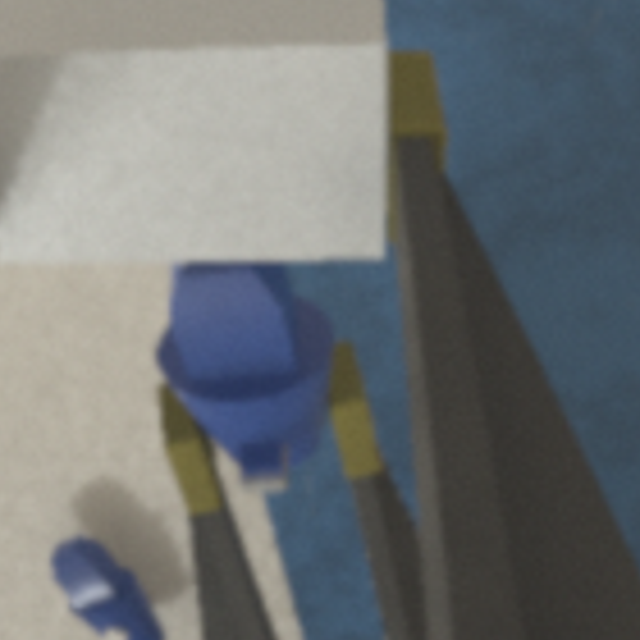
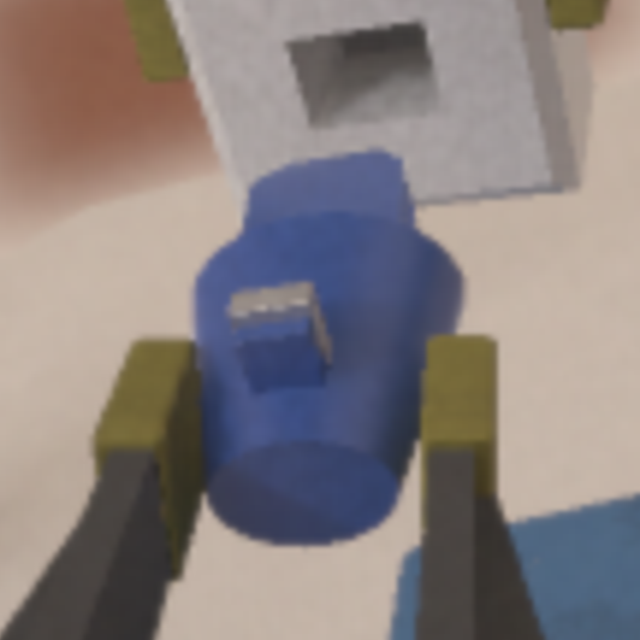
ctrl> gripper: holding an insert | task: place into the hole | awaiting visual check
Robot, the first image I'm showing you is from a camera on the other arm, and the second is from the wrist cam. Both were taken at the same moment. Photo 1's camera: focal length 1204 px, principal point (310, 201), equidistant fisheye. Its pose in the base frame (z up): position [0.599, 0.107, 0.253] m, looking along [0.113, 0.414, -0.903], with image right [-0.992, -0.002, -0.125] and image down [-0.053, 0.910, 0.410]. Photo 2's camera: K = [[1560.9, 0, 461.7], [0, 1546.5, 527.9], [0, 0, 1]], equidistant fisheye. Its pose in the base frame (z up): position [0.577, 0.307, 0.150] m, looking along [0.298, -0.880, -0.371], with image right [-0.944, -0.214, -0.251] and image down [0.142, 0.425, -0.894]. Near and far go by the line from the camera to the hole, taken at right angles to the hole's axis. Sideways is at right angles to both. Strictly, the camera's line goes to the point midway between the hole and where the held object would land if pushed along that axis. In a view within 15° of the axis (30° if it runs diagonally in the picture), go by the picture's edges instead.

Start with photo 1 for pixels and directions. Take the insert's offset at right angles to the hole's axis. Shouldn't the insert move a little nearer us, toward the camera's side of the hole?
Yes
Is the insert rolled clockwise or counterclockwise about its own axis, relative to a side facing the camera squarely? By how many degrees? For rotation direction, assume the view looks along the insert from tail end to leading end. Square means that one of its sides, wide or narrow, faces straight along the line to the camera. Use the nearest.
14 deg counterclockwise
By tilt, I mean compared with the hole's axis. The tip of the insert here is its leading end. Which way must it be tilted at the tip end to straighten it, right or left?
right
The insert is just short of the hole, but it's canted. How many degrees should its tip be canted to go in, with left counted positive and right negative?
-6°
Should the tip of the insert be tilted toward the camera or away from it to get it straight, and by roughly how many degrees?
Away from the camera, 4°
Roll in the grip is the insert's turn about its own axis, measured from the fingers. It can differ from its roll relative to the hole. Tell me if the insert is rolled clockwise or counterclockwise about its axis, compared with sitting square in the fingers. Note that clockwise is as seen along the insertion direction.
Counterclockwise
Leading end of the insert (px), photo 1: (217, 254)
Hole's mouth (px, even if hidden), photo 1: (203, 172)
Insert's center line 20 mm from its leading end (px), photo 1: (246, 353)
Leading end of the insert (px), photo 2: (343, 183)
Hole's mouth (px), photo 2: (365, 77)
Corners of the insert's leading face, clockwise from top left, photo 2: (291, 162), (380, 149), (394, 203), (307, 216)
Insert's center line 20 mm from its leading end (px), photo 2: (325, 315)
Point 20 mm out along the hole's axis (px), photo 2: (326, 175)
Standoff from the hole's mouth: 15.6 mm
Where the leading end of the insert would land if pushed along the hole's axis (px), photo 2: (372, 106)
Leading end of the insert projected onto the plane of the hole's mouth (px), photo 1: (204, 152)
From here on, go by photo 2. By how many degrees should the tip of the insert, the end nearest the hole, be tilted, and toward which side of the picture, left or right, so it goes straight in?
7° to the right
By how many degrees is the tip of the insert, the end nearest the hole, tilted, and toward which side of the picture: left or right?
7° to the left
